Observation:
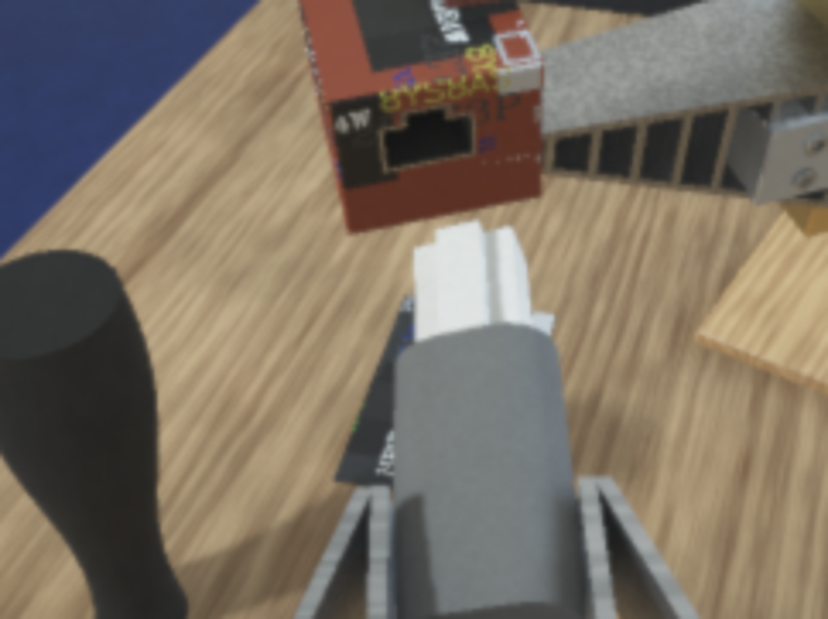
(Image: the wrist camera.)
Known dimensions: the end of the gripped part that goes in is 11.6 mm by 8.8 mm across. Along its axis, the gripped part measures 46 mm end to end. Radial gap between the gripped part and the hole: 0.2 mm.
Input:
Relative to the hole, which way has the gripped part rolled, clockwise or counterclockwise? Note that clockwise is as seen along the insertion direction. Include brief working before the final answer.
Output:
Across its leading end, its midline runs from (423, 264) to (518, 243)
Matched to the hole, that would run from (420, 256) to (520, 251)
So it's rolled about 14° counterclockwise
Final answer: Counterclockwise

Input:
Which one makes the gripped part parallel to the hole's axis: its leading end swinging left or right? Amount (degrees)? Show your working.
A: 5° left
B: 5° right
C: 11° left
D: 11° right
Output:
Leading end at (470, 253)
30 mm back along its center line: (483, 481)
If it were straight, that would be at (541, 473)
The difference has a component of 57.8 px left
At about 10.06 px/mm, that's 57.8 / 10.06 = 5.7 mm
Its tail end leans asin(5.7 / 30) = 11° that way, so its leading end points right
Final answer: C

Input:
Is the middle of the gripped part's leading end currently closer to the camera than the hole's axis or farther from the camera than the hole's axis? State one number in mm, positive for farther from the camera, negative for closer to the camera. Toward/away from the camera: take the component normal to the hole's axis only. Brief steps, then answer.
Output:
Leading end at (470, 253), hole at (428, 142)
Gap along the axis ≈ 24.6 mm
Pushed straight in, it lands at (426, 117)
Its miss has a component of 23.9 px closer to the camera
Scale that way ≈ 5.5 px/mm
Offset = 23.9 / 5.5 = 4.3 mm
Final answer: -4.3

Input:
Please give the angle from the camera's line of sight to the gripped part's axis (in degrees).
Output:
49
